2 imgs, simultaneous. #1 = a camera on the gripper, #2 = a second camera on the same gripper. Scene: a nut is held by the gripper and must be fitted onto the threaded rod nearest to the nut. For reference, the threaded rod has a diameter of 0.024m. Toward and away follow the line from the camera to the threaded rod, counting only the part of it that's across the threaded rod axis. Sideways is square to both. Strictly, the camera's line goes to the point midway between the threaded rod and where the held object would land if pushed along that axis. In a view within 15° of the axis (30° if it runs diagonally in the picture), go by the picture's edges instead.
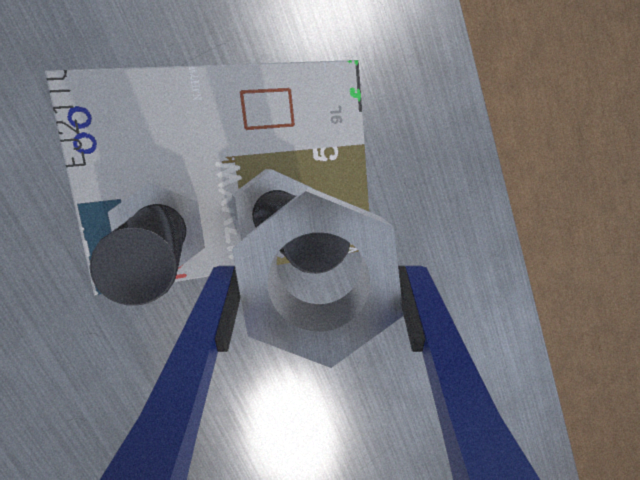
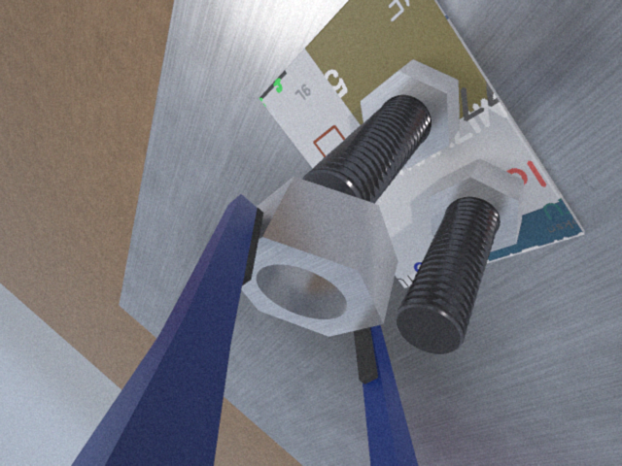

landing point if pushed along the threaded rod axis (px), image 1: [306, 253]
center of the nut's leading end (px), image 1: [319, 263]

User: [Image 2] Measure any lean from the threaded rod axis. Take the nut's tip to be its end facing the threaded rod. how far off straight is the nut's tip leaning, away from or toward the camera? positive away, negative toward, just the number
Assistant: -6°

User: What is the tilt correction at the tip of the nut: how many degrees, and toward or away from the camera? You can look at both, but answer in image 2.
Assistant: 6° away from the camera
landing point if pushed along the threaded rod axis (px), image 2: [345, 209]
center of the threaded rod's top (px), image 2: [328, 203]

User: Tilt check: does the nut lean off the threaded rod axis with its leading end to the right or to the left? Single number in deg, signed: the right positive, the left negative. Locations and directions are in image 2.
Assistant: -15

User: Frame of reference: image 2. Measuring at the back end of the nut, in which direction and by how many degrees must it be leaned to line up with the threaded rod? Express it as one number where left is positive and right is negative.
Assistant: +15°
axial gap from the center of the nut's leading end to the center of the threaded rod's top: 14 mm
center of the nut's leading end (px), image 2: [323, 234]
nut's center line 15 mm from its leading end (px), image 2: [307, 276]
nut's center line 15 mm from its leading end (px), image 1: [319, 277]
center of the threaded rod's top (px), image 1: [318, 239]
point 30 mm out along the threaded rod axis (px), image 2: [276, 259]
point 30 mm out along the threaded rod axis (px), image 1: [351, 259]
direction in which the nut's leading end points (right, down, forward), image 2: [0.31, -0.75, 0.59]

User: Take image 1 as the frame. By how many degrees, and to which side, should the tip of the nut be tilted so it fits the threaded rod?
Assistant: 16° to the left

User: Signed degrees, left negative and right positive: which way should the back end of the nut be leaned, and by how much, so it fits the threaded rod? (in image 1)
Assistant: +16°
